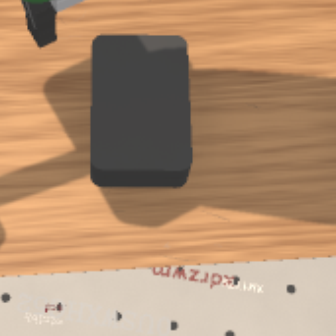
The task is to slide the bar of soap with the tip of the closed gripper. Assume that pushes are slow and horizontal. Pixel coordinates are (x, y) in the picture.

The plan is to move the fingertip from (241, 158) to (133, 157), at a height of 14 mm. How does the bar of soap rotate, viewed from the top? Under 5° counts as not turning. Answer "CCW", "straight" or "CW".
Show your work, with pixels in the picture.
In the picture, it goes mostly left.
The center of mass is at (139, 110).
The push's line passes below the center of mass.
Pushing left, below the center of mass, turns it clockwise.
Answer: CW
